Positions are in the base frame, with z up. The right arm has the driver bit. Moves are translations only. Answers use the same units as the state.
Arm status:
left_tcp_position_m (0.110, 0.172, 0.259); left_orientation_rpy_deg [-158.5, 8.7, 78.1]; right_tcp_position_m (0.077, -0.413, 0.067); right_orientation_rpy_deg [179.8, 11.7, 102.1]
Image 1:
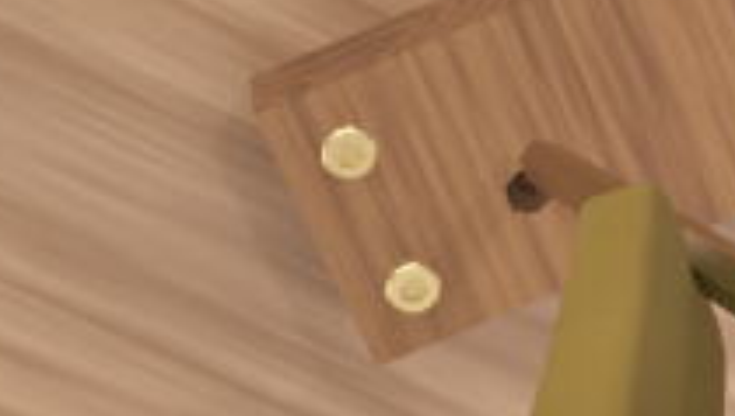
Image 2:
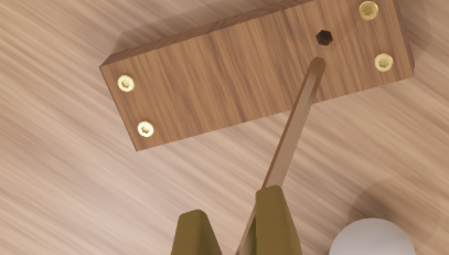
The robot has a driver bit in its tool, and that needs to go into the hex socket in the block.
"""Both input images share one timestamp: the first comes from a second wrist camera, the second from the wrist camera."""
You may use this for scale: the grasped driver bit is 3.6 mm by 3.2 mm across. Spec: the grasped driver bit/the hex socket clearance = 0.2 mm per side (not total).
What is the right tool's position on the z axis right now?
0.067 m
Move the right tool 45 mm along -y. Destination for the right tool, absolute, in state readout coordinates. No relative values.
(0.077, -0.458, 0.067)
